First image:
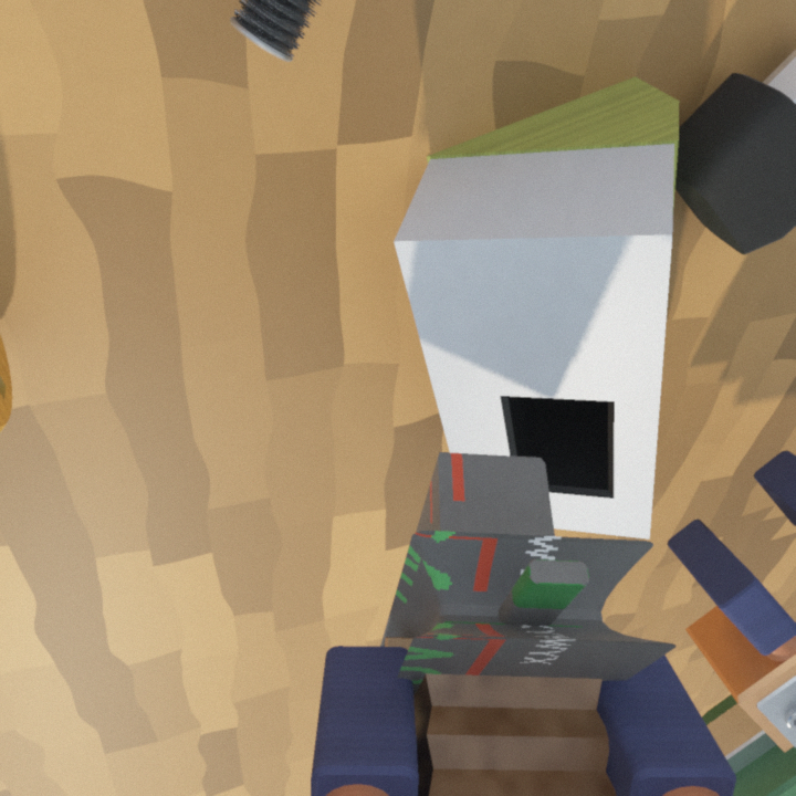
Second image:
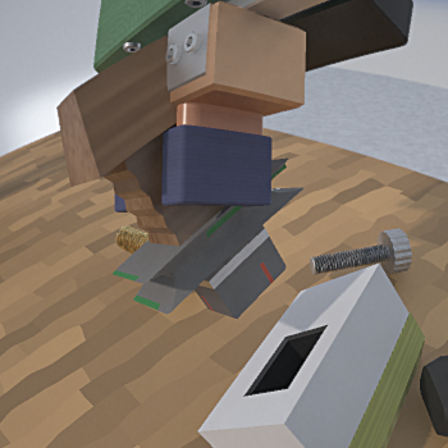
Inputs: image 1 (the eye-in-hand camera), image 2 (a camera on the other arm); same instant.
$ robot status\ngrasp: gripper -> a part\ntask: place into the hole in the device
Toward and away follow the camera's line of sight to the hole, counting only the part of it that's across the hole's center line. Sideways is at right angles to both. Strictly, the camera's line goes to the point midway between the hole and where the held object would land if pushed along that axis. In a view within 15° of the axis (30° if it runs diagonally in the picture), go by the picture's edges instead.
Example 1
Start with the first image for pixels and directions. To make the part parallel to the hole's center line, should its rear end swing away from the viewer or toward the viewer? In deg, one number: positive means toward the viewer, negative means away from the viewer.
5
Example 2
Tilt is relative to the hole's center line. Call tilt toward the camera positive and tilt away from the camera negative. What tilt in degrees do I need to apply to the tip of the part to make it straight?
-5°
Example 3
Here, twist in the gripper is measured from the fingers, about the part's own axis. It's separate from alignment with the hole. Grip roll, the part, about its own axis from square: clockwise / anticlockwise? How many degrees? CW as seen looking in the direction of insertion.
4° clockwise
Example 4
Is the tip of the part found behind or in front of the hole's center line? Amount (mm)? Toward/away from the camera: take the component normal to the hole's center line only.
10.5 mm in front
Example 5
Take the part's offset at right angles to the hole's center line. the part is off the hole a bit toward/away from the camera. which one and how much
toward, 10.5 mm
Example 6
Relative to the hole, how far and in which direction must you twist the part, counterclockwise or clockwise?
Twist it 19° counterclockwise.
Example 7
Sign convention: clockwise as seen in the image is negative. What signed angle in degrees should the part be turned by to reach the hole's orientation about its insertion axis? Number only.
19
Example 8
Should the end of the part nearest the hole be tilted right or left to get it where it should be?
right
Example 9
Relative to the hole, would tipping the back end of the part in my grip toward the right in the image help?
No
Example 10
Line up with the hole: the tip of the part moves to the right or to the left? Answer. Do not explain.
Right
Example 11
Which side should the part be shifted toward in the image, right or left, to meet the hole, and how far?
Right, 11.3 mm
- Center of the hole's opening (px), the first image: (559, 449)
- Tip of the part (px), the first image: (474, 492)
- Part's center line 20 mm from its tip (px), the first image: (484, 638)
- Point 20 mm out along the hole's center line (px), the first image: (544, 557)
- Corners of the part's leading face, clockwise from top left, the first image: (439, 451), (540, 457), (503, 526), (418, 522)
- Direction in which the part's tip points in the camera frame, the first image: [0.00, -0.81, 0.58]
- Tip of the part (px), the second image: (248, 290)
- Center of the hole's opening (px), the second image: (286, 360)
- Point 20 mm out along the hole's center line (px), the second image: (242, 303)
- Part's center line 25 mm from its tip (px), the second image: (203, 221)
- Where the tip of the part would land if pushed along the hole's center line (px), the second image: (283, 337)
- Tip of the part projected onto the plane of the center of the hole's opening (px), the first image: (497, 396)
